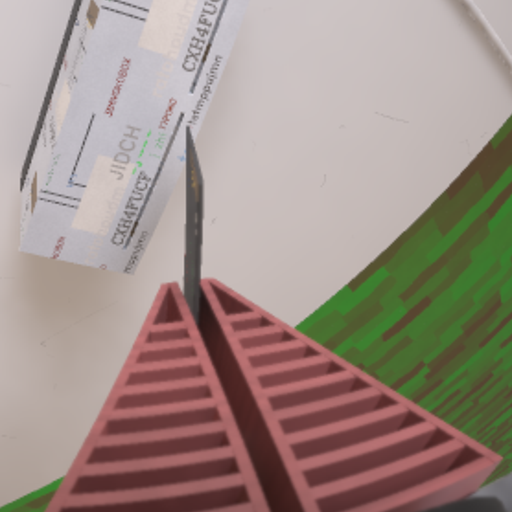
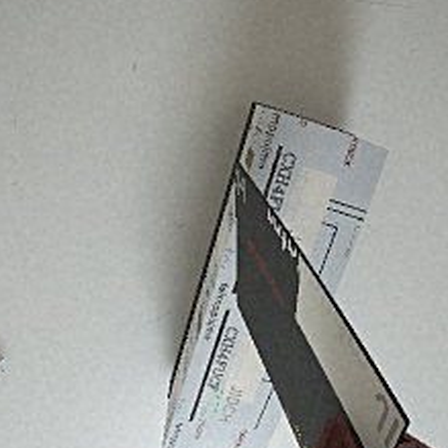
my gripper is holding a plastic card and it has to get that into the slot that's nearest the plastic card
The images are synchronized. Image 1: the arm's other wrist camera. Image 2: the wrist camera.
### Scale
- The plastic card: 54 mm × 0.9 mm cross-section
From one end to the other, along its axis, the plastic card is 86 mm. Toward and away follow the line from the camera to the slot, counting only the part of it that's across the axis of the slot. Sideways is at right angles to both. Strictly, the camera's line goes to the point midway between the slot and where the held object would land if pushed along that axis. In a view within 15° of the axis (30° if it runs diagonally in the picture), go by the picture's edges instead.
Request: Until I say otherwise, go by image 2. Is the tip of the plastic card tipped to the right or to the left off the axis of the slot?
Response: Left

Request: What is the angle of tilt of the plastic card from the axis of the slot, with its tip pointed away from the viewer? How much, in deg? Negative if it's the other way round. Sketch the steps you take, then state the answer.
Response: Tip at (237, 239)
50 mm back along its center line: (301, 362)
If it were straight, that would be at (248, 316)
The difference has a component of 65.4 px away from the viewer
At about 3.9 px/mm, that's 65.4 / 3.9 = 16.8 mm
Its back end leans asin(16.8 / 50) = 20° that way, so its tip points toward the viewer
=> -20

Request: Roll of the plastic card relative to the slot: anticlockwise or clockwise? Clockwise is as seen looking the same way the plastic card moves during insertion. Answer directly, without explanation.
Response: Anticlockwise

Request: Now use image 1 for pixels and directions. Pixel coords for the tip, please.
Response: (187, 212)

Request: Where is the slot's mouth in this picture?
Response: (153, 186)

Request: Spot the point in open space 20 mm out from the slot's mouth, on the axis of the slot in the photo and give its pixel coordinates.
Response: (165, 217)

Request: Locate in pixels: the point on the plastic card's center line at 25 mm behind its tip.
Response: (188, 235)

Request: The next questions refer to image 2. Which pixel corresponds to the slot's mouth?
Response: (256, 222)

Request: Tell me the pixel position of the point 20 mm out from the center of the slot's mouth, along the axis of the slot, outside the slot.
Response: (262, 241)

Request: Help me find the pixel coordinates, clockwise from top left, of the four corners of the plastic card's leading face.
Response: (234, 164), (237, 163), (239, 300), (236, 301)

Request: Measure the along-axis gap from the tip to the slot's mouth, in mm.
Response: 17.6

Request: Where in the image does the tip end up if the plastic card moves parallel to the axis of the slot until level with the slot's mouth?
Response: (234, 223)

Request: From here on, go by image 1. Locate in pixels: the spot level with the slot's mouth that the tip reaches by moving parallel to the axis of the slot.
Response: (174, 184)

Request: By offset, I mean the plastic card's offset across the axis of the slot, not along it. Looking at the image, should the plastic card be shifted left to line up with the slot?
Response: Yes

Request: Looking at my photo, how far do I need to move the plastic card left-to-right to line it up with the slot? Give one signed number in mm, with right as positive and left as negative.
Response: -6.8 mm
